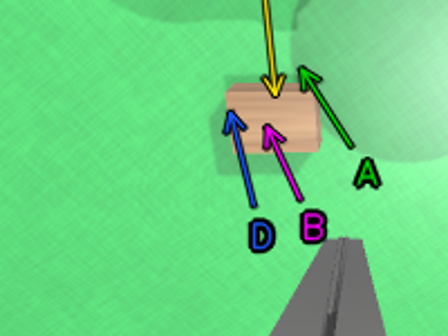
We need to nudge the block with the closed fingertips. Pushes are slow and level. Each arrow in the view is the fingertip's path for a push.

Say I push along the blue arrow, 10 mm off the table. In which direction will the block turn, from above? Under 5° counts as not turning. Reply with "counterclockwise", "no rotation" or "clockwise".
clockwise
